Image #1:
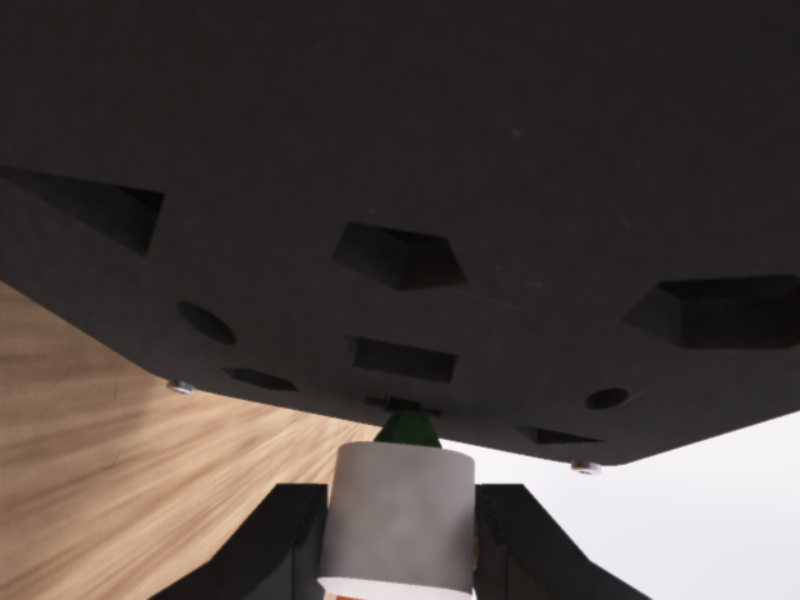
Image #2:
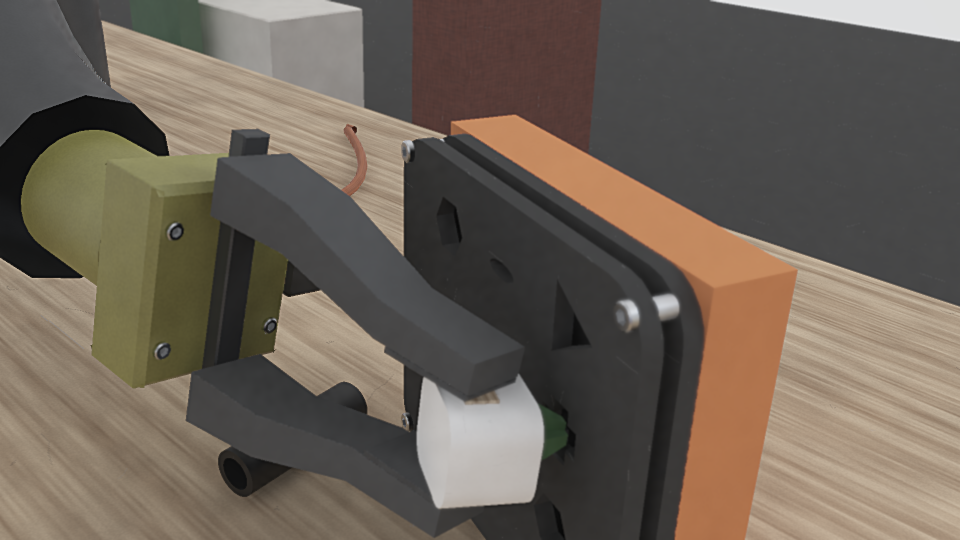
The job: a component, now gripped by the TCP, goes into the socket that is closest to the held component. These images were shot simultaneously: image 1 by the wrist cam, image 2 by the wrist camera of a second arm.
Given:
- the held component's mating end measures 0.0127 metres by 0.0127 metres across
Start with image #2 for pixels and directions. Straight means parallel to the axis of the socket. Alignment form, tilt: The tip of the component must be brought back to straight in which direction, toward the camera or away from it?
The tip must be brought back 5° away from the camera.

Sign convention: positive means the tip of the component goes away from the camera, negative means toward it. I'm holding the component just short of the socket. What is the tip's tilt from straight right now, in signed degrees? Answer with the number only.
-5

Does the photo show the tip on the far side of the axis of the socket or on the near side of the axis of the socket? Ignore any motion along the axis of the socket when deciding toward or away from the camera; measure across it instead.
Near side

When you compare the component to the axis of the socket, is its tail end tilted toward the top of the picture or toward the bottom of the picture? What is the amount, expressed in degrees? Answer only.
Up, 11 deg

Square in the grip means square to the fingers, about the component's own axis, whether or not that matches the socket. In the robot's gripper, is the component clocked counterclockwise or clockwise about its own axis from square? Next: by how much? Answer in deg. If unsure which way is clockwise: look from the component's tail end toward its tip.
Clockwise, 1 deg

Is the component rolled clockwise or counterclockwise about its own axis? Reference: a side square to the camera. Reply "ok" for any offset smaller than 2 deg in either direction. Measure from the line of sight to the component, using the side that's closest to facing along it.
Clockwise

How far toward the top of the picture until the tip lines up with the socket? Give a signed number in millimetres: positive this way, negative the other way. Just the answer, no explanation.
0.5

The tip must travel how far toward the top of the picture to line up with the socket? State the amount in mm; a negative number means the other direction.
0.5

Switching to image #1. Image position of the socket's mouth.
x=401, y=407

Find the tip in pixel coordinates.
x=410, y=417

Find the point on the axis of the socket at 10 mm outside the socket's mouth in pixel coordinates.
x=391, y=461

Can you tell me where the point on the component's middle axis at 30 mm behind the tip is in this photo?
x=394, y=590

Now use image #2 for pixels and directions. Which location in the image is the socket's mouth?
x=557, y=430

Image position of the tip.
x=561, y=432

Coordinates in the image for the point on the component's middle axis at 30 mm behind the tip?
x=434, y=438

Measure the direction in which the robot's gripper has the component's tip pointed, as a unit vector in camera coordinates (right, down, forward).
[0.96, 0.01, 0.30]

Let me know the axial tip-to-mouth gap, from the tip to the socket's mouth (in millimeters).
0.9 mm

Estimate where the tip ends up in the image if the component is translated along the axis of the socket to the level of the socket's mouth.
x=565, y=431

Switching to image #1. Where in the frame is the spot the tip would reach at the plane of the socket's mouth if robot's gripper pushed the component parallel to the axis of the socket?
x=411, y=412

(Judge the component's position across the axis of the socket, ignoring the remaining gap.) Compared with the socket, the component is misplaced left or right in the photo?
Right
